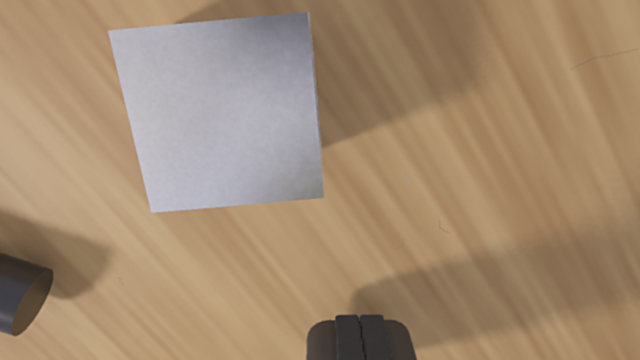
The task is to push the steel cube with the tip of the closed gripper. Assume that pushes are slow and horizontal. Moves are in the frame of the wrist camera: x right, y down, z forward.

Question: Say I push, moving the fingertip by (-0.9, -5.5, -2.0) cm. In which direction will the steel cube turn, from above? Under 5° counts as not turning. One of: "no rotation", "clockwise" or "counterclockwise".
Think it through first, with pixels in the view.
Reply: The push goes from (357, 351) to (320, 116).
In the view, it goes mostly up.
The center of mass is at (238, 102). Projected to the push's height, it's at (242, 97).
The push's line passes right of the center of mass.
Pushing up, right of the center of mass, turns it counterclockwise.
Answer: counterclockwise

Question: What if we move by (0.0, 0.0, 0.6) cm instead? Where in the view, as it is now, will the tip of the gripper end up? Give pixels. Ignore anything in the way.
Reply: (355, 341)

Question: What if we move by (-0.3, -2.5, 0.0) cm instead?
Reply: (347, 248)
